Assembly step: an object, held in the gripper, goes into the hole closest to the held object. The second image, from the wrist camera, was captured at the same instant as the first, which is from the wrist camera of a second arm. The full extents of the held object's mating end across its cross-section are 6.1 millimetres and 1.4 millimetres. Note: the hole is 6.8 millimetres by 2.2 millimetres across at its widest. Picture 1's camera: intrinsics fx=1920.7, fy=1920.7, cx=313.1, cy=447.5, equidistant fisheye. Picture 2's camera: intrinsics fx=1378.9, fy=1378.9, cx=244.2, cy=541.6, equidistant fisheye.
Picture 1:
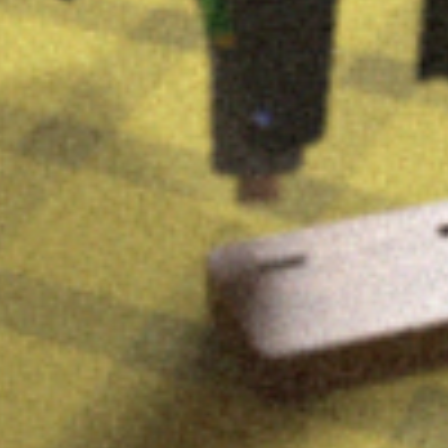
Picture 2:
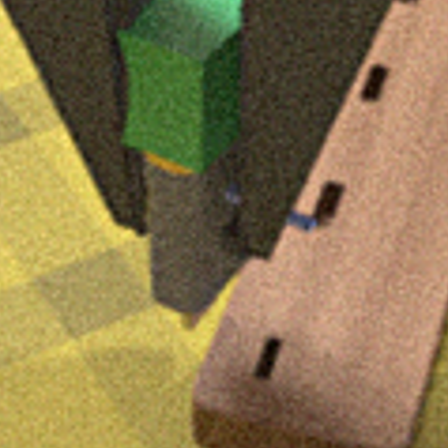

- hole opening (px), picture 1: [281, 264]
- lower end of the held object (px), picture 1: [257, 200]
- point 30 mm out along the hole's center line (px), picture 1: [282, 73]
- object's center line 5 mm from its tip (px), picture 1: [257, 170]
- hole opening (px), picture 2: [268, 357]
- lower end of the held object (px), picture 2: [199, 313]
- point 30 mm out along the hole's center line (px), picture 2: [283, 162]
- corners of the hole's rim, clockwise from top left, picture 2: [267, 334], [284, 339], [268, 381], [250, 376]
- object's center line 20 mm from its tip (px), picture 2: [199, 183]
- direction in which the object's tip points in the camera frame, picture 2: [-0.02, 0.55, 0.84]
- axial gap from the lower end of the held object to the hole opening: 5.2 mm
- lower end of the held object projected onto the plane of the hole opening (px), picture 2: [199, 343]
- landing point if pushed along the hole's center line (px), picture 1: [257, 231]

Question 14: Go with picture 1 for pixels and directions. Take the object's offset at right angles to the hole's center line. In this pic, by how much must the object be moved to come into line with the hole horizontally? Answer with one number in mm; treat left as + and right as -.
-3.2 mm

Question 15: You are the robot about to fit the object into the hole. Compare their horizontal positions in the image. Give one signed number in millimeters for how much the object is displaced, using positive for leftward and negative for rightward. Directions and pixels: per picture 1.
+3.2 mm

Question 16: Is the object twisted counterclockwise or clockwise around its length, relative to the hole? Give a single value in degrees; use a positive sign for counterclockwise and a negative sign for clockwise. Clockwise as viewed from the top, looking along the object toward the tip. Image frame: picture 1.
-15

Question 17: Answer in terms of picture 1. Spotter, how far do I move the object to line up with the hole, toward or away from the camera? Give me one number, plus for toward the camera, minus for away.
+7.6 mm

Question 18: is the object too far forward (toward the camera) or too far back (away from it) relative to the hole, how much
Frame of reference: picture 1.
too far back, 7.6 mm

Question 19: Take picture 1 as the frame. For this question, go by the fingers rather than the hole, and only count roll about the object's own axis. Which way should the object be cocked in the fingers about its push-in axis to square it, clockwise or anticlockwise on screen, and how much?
anticlockwise, 15°

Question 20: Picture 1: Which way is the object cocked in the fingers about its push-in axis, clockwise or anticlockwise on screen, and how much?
clockwise, 15°
